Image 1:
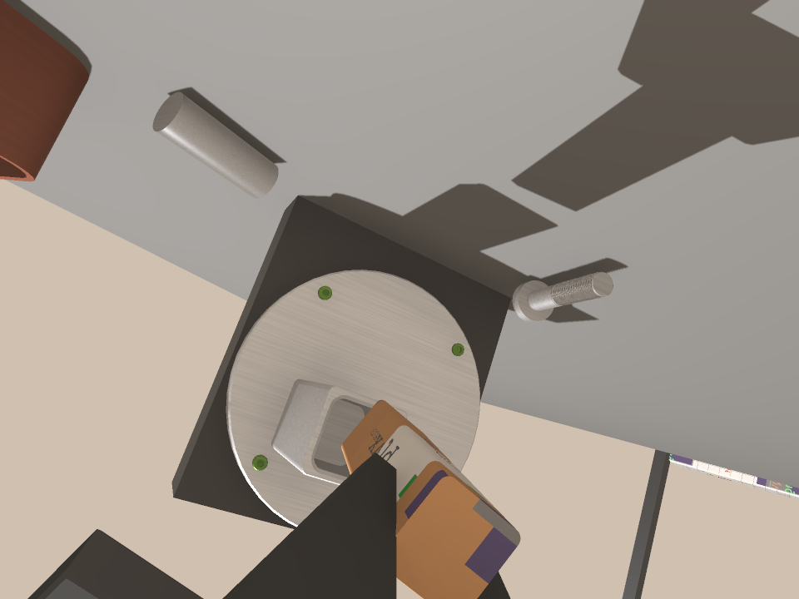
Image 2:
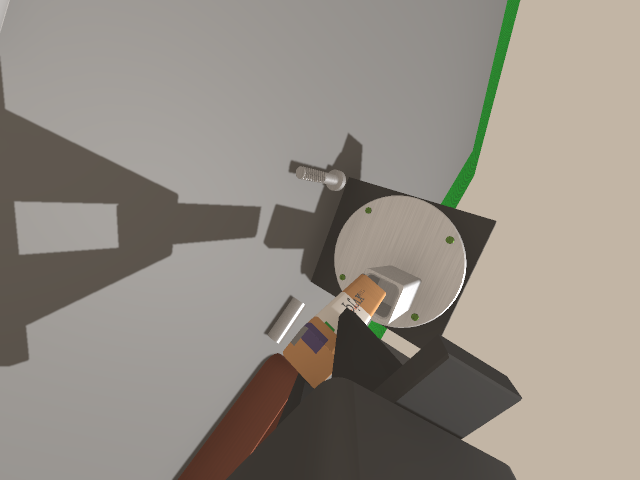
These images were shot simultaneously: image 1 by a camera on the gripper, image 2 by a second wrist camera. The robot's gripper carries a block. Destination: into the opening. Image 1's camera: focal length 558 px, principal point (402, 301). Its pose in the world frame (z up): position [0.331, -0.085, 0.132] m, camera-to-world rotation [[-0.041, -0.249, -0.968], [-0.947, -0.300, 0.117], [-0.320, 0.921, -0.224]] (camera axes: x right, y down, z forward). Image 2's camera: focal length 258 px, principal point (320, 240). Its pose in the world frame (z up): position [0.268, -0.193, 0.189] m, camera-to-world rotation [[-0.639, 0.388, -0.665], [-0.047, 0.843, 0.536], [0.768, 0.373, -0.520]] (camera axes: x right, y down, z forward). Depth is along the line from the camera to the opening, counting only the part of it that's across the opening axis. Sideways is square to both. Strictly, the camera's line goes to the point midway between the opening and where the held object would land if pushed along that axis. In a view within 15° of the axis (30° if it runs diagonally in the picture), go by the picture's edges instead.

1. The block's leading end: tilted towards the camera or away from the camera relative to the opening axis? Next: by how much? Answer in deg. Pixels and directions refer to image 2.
0.1° away

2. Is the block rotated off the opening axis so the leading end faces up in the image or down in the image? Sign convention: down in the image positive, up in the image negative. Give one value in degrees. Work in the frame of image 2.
-13.3

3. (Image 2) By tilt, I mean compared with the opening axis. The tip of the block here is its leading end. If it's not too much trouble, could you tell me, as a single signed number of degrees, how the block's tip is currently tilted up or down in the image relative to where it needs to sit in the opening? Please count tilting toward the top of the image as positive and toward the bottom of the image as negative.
+13.3°

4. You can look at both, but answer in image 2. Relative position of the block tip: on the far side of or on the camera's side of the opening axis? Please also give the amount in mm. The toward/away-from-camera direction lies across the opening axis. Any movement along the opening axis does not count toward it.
0.1 mm to the far side

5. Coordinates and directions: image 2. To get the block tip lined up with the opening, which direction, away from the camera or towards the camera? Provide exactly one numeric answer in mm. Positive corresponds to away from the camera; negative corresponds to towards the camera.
-0.1

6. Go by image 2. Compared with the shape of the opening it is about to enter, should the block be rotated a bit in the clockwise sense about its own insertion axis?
No
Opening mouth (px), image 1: (357, 441)
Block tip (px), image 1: (383, 442)
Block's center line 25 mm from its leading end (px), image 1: (398, 465)
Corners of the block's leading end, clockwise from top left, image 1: (380, 397), (427, 436), (386, 486), (338, 447)
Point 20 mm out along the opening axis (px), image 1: (377, 450)
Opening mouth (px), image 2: (376, 295)
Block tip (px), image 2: (365, 293)
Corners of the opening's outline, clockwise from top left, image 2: (368, 272), (399, 288), (385, 320), (356, 302)
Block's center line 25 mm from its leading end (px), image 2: (352, 307)
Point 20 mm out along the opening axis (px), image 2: (365, 300)
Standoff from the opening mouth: 15.8 mm
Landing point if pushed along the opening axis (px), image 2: (374, 290)
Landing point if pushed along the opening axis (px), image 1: (367, 435)
